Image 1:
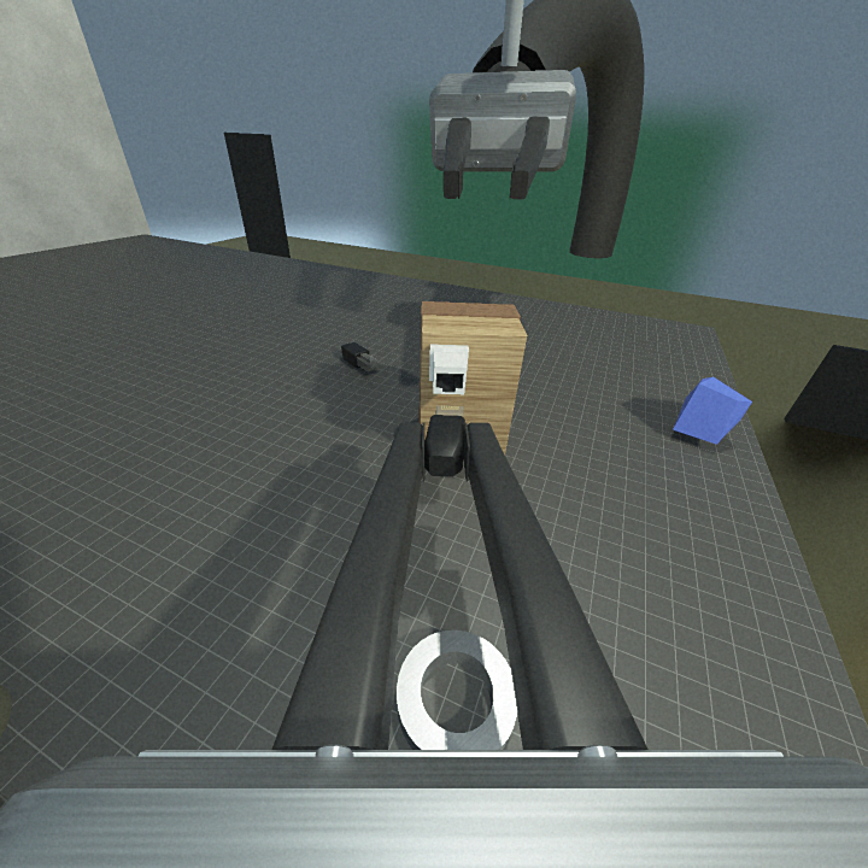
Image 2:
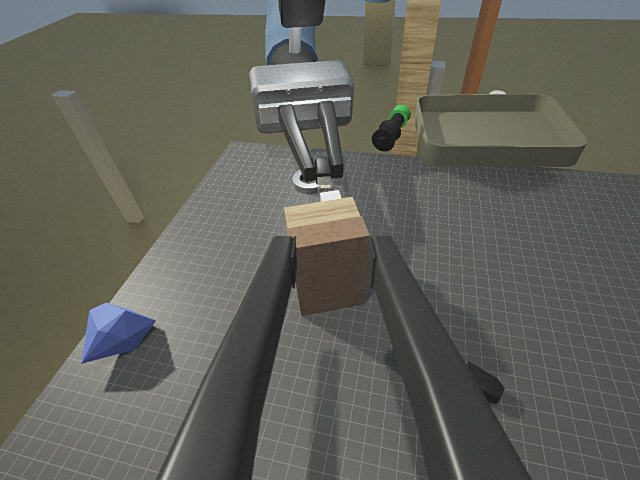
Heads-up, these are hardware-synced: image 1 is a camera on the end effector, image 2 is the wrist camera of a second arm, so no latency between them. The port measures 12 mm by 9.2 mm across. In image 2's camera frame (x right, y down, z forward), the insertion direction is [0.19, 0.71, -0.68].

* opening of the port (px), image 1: (449, 380)
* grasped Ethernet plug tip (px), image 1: (450, 412)
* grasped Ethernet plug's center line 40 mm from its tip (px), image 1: (442, 464)
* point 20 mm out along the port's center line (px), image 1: (451, 403)
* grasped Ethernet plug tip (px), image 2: (325, 191)
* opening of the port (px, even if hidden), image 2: (329, 198)
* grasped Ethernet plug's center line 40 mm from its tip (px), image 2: (321, 161)
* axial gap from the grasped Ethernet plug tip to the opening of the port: 18.0 mm
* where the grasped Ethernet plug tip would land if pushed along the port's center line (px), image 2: (329, 204)
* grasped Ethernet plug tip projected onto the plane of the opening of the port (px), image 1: (448, 391)

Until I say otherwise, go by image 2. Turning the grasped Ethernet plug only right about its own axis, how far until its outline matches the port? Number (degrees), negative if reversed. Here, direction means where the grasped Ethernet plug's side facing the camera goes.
-3.2

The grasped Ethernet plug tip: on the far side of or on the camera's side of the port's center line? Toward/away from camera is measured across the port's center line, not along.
far side

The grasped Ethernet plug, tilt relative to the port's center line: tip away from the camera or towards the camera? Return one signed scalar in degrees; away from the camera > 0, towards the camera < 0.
3.8

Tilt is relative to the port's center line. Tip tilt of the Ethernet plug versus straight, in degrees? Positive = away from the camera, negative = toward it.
+3.8°

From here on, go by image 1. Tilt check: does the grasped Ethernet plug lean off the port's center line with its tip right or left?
right
